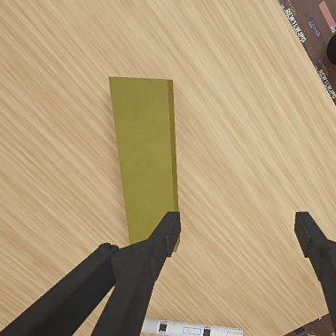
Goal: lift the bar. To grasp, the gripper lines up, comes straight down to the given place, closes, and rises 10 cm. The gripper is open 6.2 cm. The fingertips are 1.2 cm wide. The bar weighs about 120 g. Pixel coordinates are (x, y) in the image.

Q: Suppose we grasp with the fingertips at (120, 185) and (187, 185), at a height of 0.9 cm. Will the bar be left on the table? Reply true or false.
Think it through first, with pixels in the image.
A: Way in: clear.
The fingers overlap it by 0.9 cm from their tips.
Width at the pads: 4.4 cm
Once gripped, the pads press on it head-on.
Weight: about 120 g
Center of mass: (149, 172), 1.2 cm horizontally from the middle of where it's gripped
The pads can hold that.
Answer: false
